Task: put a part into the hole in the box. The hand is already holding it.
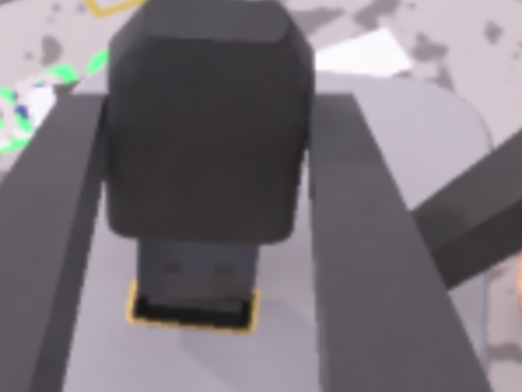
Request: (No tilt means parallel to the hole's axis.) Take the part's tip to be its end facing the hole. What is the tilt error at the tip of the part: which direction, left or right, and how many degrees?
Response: Left, 4.1°
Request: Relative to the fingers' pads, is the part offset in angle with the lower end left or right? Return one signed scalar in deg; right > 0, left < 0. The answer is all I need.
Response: -4.1
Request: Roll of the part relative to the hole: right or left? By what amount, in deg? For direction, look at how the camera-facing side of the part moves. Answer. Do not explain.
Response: right, 6.8°
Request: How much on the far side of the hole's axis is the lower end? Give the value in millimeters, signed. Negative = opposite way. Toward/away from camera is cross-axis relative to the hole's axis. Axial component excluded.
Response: 1.6
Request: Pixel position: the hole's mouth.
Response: (193, 305)
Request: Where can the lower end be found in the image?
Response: (195, 281)
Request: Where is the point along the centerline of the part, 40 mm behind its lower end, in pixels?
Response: (215, 21)
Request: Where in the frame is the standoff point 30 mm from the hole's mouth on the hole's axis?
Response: (182, 125)
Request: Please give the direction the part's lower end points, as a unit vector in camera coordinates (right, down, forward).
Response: [-0.07, 0.62, 0.78]
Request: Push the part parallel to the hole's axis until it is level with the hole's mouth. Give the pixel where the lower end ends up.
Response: (195, 292)
